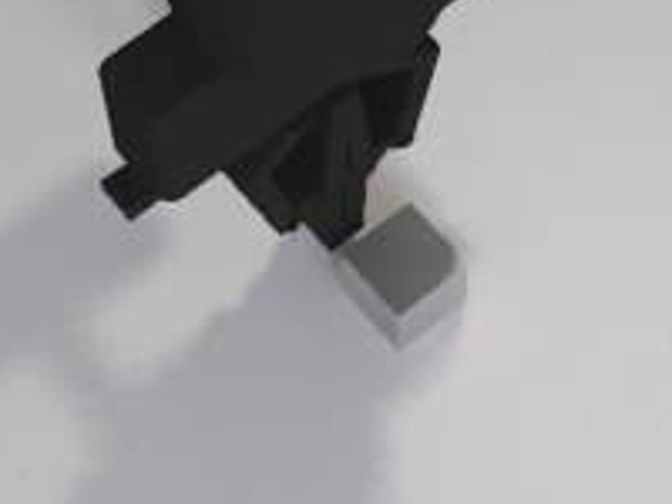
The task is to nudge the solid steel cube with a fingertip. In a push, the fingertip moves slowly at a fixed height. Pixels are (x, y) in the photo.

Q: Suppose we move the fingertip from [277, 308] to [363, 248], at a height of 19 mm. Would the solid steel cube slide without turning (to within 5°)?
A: No.

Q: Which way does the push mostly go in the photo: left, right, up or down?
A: right
